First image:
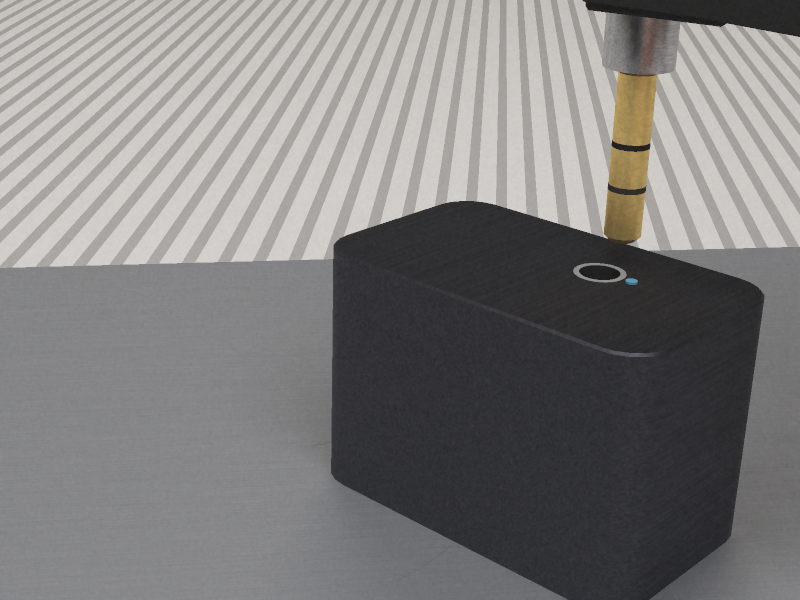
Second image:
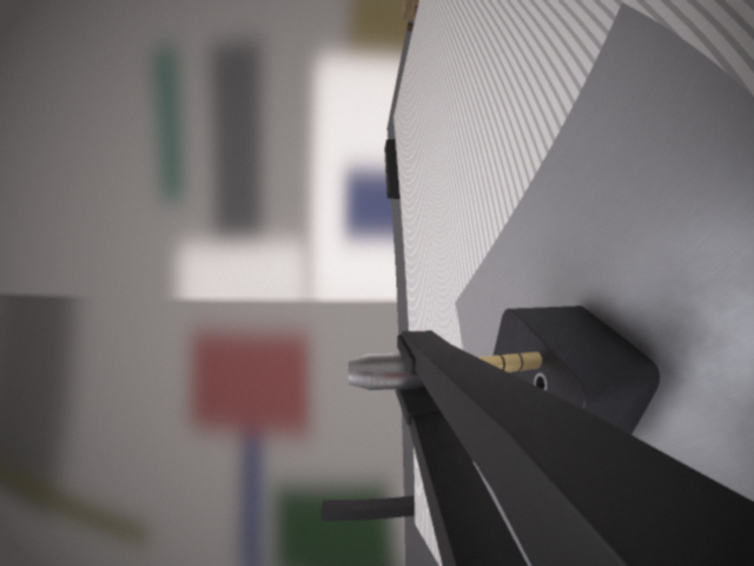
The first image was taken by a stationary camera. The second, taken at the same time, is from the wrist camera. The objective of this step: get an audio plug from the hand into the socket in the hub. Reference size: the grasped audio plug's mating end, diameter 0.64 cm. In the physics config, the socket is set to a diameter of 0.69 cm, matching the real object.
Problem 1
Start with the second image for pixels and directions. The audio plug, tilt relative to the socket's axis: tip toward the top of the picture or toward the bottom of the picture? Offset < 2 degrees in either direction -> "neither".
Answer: neither
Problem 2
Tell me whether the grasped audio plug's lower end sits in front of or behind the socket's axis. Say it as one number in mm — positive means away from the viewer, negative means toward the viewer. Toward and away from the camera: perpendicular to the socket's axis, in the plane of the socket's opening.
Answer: -4
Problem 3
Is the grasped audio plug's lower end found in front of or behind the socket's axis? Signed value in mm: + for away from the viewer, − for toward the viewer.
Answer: -4
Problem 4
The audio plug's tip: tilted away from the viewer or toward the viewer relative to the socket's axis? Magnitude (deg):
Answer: 0.0 degrees
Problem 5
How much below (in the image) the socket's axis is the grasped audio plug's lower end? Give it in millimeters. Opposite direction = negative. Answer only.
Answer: -9
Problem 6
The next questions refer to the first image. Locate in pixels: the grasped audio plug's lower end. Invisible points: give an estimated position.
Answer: (621, 239)
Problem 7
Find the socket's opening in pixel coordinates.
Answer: (599, 272)
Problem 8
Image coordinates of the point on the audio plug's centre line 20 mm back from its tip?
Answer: (632, 125)
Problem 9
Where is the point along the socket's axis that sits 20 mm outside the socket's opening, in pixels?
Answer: (610, 156)
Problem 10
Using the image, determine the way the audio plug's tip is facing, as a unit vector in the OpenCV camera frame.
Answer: [-0.03, 0.92, 0.38]
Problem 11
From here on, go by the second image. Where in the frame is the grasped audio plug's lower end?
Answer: (538, 359)
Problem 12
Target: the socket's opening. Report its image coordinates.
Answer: (540, 384)
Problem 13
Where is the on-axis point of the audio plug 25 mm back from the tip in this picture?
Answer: (479, 366)
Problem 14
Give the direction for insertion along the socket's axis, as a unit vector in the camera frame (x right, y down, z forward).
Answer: [0.99, 0.00, 0.11]
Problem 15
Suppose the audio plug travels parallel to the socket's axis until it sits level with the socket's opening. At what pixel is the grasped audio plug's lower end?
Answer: (544, 359)
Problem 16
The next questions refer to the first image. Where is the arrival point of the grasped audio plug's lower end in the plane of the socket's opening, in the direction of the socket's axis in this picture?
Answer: (620, 254)
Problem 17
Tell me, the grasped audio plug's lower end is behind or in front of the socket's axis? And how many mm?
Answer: 10 mm behind
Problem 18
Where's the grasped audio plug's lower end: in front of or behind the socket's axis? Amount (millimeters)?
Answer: 10 mm behind
